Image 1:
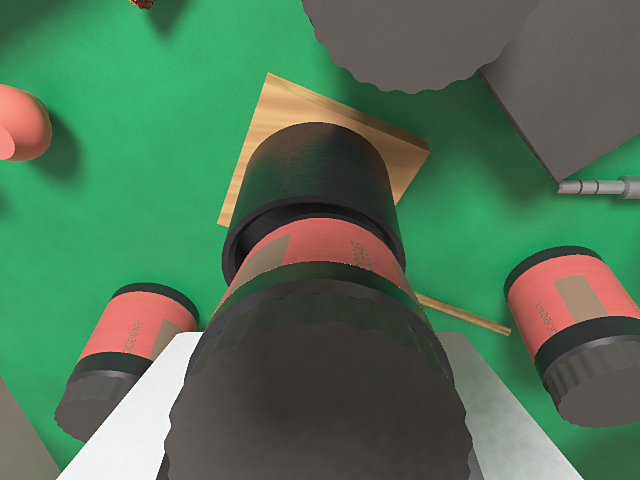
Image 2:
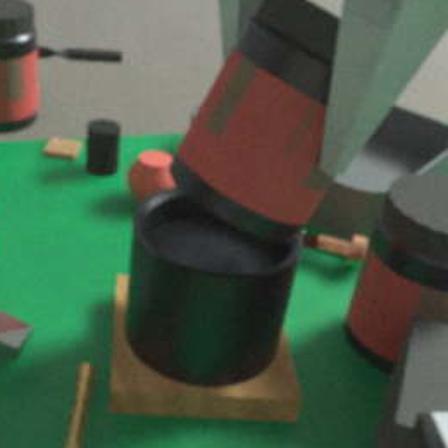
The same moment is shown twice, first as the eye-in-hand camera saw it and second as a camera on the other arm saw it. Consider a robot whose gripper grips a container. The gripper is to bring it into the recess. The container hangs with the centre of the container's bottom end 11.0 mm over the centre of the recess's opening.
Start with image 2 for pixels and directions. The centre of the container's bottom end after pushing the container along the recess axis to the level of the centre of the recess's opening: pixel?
(226, 229)

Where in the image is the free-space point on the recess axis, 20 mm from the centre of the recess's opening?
(225, 181)

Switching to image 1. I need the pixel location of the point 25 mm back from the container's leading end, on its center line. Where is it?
(320, 324)

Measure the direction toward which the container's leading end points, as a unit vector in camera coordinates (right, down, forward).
[0.01, -0.27, 0.96]

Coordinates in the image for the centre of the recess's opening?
(313, 271)

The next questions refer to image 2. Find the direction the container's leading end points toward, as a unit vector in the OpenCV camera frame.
[-0.46, 0.81, 0.36]

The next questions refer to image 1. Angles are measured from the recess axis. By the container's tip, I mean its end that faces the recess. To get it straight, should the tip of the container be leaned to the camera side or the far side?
Lean it 24° to the camera side.

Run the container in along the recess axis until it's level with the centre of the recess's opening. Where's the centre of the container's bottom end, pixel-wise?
(321, 268)

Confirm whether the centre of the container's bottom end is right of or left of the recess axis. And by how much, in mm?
2.8 mm right

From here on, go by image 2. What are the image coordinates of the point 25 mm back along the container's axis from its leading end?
(264, 147)

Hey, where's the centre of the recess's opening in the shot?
(218, 226)

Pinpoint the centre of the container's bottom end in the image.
(230, 205)

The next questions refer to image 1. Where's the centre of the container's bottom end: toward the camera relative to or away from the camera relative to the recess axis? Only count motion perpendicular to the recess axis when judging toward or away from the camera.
Toward

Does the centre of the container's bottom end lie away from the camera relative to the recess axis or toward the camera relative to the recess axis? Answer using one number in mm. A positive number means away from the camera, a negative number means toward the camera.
-1.9

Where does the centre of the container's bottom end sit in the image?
(320, 290)

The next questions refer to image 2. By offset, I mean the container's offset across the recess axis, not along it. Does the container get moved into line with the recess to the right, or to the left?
left

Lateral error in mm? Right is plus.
3.1 mm
